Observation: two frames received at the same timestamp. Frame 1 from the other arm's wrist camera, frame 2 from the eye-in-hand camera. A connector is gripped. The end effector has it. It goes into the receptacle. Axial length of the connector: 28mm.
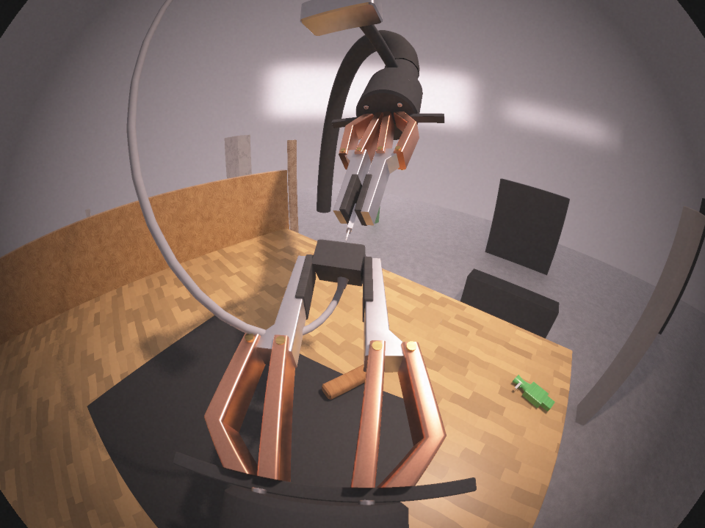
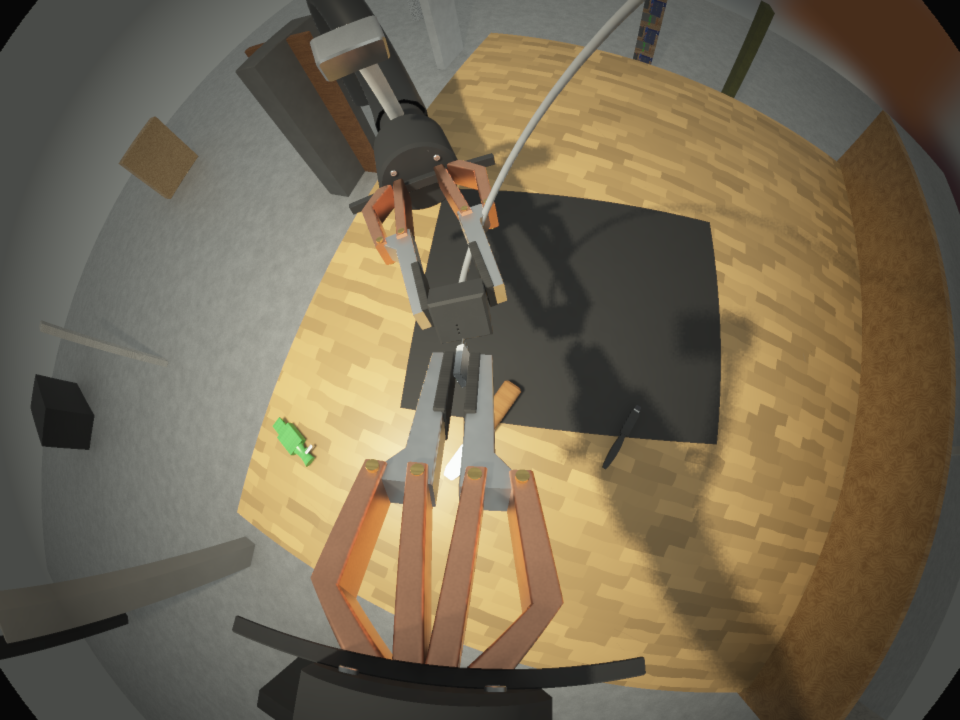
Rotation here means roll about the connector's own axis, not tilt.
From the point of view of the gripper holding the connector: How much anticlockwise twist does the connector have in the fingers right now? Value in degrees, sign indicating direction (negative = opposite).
+26
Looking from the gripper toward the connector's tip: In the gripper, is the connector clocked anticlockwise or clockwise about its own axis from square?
anticlockwise
